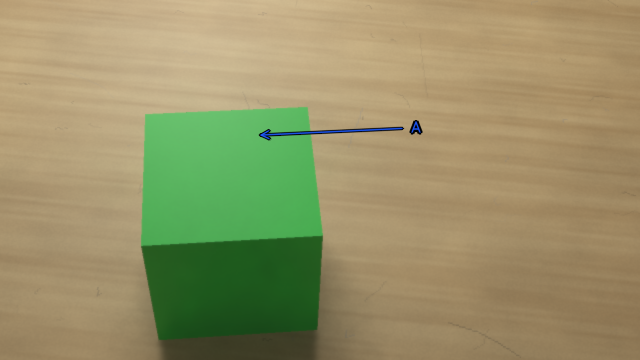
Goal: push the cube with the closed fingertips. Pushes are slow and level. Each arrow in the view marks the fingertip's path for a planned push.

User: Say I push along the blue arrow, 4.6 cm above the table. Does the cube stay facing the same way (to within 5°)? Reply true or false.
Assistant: false
